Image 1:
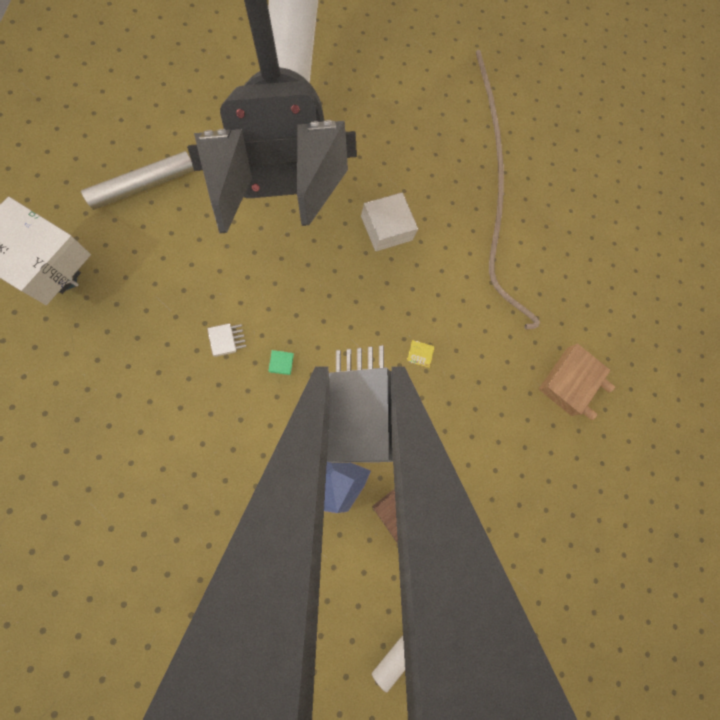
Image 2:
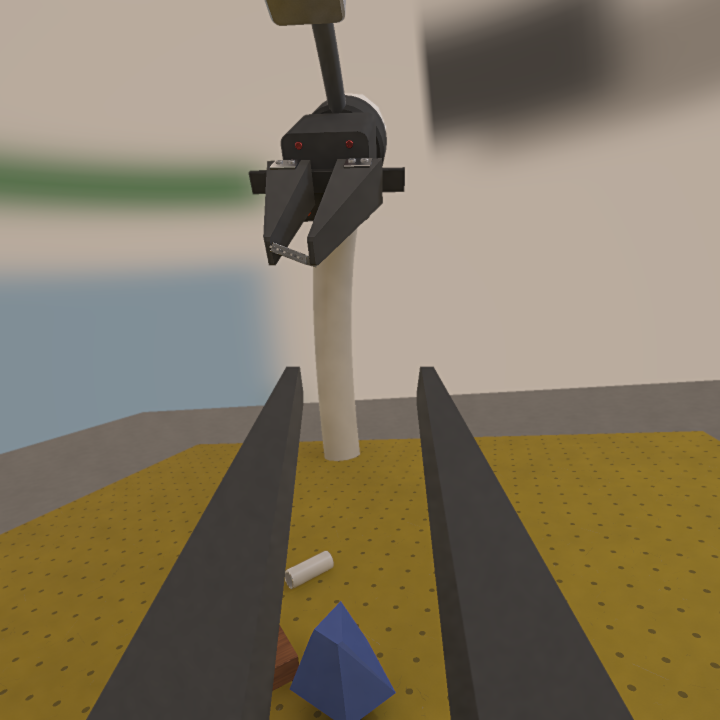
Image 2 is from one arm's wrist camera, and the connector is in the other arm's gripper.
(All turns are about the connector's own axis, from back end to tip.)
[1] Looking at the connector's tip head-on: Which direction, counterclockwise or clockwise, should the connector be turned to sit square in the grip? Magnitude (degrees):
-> Counterclockwise, 20 degrees
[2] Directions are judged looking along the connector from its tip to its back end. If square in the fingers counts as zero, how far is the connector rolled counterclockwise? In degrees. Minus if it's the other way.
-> -20
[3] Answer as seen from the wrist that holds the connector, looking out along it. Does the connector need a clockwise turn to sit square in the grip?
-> Yes
